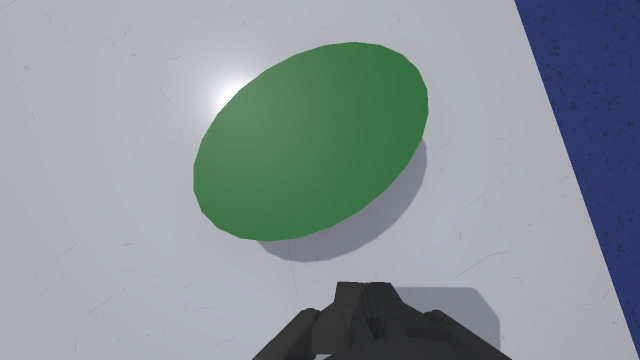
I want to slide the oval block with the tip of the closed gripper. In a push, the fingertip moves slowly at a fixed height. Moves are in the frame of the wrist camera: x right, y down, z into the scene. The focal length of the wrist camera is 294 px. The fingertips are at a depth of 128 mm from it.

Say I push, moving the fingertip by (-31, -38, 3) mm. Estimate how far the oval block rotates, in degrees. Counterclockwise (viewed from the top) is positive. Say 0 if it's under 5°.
-19

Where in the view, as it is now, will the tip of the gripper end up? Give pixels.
(293, 207)

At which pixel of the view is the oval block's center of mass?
(313, 149)

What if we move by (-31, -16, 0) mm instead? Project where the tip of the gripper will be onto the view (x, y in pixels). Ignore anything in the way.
(291, 255)

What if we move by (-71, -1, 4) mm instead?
(204, 287)
